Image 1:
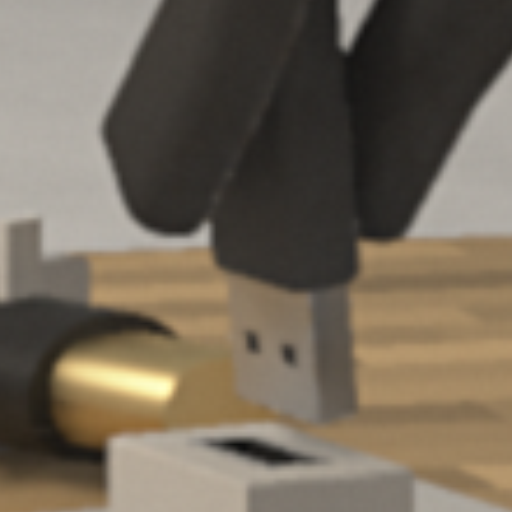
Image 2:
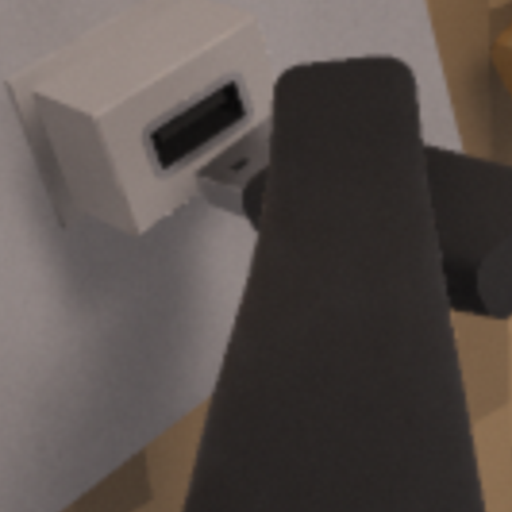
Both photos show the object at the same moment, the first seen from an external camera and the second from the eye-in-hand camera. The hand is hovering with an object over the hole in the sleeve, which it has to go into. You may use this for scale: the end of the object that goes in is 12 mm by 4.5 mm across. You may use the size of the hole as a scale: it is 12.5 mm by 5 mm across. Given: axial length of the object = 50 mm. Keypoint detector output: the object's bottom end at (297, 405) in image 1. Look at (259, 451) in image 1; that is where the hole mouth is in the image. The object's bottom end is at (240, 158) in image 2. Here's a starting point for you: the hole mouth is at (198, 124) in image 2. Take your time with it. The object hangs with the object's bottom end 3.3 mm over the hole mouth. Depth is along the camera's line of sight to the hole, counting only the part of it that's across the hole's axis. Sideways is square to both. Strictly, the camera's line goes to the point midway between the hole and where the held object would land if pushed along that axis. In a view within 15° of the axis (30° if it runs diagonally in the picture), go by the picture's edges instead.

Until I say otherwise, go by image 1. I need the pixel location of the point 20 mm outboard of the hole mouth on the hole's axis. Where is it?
(259, 219)

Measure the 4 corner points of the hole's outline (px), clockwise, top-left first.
(197, 441), (248, 436), (322, 462), (270, 467)

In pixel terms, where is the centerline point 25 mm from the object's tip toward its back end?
(274, 124)

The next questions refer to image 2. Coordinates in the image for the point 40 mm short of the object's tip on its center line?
(460, 229)

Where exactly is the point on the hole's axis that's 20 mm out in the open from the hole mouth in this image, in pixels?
(312, 168)

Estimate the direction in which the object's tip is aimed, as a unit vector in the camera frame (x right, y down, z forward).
[-0.57, -0.09, 0.82]

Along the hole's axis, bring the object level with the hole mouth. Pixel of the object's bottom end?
(223, 151)

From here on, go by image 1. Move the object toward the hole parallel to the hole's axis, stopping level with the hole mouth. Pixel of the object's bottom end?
(297, 443)

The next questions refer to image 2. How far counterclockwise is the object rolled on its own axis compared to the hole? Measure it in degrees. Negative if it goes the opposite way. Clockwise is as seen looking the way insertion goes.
6

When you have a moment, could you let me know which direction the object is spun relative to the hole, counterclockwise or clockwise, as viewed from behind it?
Counterclockwise

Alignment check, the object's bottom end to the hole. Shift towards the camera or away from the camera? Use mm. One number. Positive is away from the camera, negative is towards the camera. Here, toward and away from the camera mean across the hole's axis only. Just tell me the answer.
-4.9

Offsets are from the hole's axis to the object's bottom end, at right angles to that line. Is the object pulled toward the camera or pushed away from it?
pushed

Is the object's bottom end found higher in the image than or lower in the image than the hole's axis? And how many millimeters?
lower, 1.8 mm

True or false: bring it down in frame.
False

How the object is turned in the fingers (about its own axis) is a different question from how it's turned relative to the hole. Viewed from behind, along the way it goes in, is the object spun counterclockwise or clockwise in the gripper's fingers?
counterclockwise

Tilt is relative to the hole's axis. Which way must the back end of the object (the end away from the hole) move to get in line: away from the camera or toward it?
Away from the camera

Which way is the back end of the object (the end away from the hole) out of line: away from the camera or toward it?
Toward it
